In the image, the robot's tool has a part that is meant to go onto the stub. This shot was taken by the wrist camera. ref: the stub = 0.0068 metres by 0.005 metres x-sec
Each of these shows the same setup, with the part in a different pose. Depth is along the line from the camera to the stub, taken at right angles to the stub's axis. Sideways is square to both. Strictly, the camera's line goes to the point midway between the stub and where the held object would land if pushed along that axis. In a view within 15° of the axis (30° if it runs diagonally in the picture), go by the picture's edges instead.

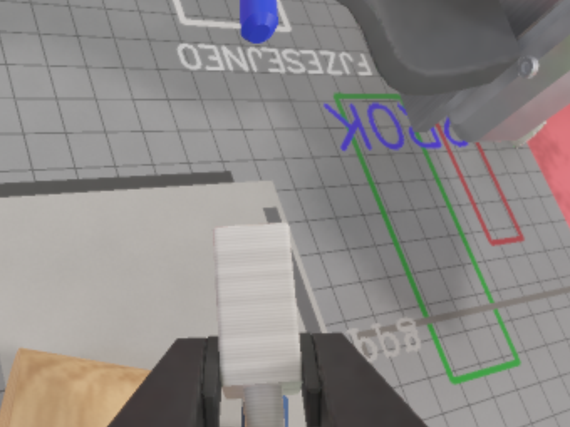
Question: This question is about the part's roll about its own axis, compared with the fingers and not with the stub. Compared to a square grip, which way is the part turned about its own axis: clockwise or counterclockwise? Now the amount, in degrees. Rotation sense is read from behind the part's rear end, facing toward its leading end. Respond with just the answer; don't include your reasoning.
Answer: 0°
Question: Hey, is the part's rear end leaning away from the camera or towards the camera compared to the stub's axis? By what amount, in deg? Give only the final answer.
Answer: 3° away
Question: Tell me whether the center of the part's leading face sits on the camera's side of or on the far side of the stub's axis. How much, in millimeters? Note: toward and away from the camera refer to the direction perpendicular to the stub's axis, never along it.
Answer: 3.6 mm to the far side
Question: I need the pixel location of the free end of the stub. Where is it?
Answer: [259, 34]
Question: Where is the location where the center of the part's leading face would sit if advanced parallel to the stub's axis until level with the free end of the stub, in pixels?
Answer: [244, 51]
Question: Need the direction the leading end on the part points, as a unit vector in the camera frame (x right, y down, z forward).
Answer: [-0.07, -0.95, 0.30]
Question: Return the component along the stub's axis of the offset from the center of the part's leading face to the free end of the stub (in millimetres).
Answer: 32.7

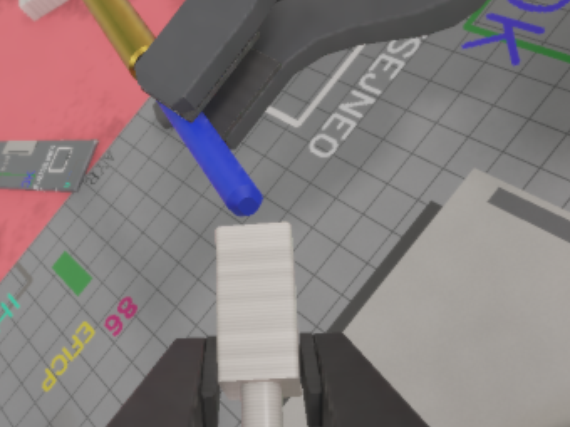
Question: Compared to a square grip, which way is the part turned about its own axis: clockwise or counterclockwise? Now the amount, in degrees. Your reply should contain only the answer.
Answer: 4° counterclockwise
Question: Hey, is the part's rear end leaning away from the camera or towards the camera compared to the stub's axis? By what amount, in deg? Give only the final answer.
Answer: 7° away
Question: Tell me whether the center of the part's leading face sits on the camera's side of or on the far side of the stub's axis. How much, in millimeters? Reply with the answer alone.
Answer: 0.2 mm to the far side
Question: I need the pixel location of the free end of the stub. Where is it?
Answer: [248, 206]
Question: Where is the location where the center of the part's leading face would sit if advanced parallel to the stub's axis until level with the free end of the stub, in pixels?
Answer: [238, 214]
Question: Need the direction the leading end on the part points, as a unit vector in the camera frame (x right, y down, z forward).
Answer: [-0.03, -0.93, 0.35]
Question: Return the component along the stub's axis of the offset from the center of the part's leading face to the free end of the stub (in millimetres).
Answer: 5.8

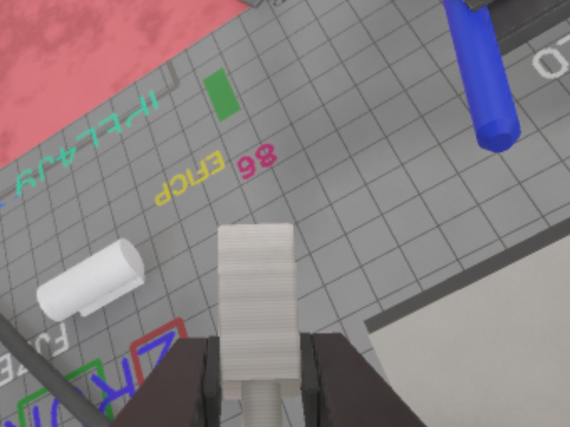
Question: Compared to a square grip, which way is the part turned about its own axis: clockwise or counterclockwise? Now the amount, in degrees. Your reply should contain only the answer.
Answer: 0°
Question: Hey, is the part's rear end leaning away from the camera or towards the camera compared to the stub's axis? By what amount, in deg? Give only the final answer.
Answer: 1° away
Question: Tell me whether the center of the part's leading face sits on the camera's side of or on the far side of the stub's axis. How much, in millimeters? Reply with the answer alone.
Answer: 9.8 mm to the far side
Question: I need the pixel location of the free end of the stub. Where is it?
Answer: [500, 143]
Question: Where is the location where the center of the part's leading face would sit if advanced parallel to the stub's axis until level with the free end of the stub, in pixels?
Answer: [254, 227]
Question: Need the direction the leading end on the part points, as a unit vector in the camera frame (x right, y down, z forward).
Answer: [-0.03, -0.93, 0.35]
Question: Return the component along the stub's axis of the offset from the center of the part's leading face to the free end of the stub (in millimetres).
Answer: 2.3

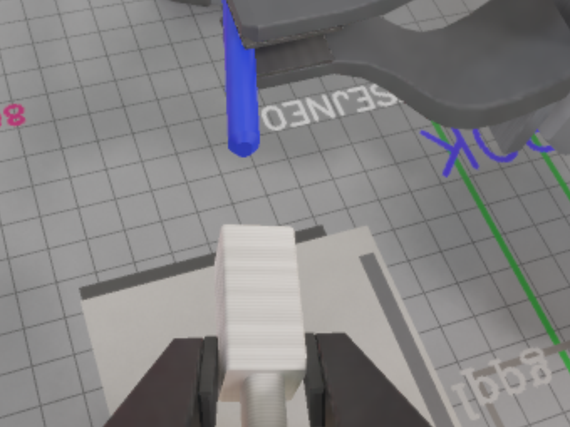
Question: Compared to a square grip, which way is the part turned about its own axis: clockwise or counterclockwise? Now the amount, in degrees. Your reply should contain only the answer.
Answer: 9° clockwise
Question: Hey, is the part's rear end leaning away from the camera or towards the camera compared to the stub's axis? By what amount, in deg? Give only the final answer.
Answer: 7° towards
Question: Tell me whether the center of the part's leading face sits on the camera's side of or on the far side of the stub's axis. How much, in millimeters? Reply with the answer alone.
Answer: 3.7 mm to the camera's side
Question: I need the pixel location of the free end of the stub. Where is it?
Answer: [244, 149]
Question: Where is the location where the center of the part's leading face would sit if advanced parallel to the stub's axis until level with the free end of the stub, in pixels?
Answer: [246, 136]
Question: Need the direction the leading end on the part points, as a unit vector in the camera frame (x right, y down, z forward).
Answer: [-0.06, -0.88, 0.48]
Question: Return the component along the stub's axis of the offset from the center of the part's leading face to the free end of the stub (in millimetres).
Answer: 18.9

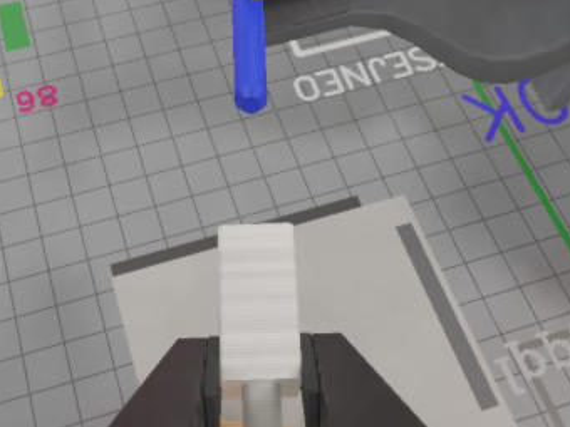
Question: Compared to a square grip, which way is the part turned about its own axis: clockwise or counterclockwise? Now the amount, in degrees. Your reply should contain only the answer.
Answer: 0°
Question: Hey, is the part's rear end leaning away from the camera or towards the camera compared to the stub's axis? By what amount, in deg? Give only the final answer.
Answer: 0°
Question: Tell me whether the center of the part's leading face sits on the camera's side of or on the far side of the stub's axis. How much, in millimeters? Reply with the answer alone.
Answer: 0.0 mm
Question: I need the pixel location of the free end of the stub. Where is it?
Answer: [251, 105]
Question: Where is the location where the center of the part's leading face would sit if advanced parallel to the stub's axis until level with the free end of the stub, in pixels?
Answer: [251, 105]
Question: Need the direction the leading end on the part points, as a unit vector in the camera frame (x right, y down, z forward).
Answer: [-0.03, -0.93, 0.35]
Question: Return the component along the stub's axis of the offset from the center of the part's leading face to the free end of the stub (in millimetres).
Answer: 23.0

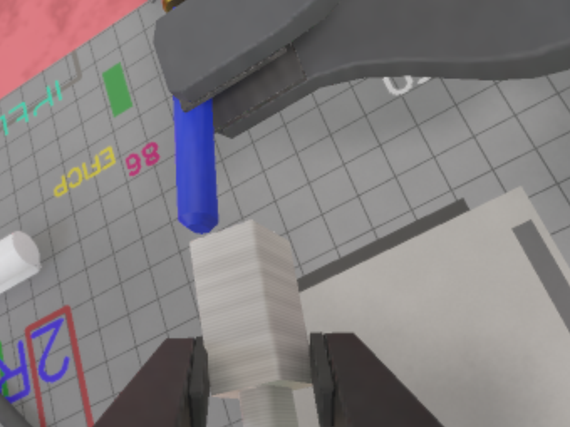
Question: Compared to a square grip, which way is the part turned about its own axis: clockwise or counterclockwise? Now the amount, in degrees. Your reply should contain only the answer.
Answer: 27° counterclockwise
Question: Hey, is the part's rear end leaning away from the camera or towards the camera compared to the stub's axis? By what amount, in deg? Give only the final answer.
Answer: 1° towards
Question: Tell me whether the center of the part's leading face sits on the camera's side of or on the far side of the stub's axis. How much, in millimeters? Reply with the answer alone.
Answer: 2.9 mm to the camera's side
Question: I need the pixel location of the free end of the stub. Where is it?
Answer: [199, 229]
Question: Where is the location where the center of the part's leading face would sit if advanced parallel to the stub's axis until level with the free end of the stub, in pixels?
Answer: [239, 219]
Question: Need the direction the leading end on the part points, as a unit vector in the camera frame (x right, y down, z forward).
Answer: [-0.16, -0.94, 0.29]
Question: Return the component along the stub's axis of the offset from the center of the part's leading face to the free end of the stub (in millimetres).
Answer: 3.2

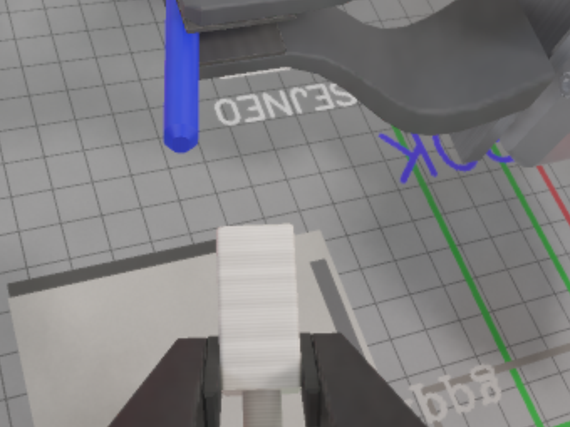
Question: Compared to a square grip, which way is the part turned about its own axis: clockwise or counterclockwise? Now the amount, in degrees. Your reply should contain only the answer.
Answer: 0°
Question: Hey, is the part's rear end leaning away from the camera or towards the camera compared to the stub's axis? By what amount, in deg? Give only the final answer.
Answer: 8° away
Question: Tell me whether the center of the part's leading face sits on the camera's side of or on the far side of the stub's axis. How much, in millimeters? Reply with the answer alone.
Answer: 1.1 mm to the far side
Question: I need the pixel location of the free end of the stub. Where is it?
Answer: [180, 145]
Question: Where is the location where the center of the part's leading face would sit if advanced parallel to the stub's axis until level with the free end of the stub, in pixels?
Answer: [251, 149]
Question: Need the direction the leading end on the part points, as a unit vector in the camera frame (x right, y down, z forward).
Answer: [-0.04, -0.97, 0.23]
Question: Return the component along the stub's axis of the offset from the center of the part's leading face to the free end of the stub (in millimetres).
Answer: 14.2

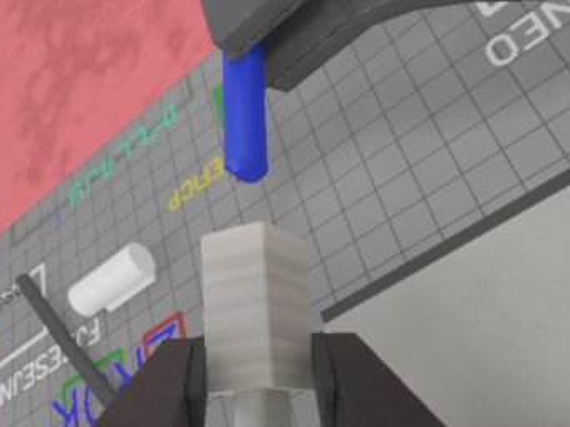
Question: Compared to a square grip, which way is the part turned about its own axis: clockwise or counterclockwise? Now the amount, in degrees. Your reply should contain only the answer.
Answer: 31° counterclockwise
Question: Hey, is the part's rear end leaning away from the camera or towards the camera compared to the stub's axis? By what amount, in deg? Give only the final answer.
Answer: 7° away
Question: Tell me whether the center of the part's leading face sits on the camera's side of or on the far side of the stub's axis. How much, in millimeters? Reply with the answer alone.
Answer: 1.1 mm to the far side
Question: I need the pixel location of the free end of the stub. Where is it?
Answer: [246, 176]
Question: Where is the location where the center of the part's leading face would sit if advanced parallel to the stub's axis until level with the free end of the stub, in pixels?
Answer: [251, 180]
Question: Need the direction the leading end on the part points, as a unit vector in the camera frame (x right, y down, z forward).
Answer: [-0.05, -0.97, 0.24]
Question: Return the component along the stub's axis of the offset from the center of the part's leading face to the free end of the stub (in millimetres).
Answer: 9.1
